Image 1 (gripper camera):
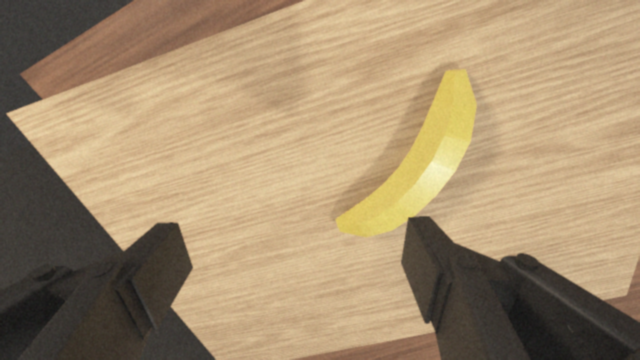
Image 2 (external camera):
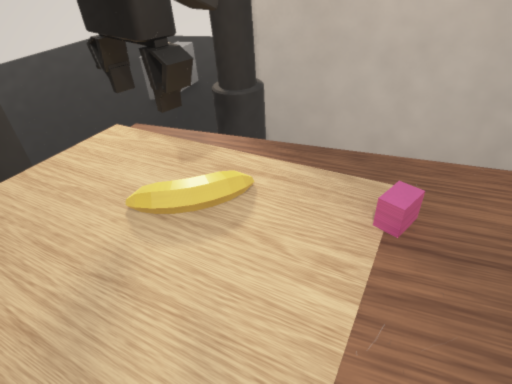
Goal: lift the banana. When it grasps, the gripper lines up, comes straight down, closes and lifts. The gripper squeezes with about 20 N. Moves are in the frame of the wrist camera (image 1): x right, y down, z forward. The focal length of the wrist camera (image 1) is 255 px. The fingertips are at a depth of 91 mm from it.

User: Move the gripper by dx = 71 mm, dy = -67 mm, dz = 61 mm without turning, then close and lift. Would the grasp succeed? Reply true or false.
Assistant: true
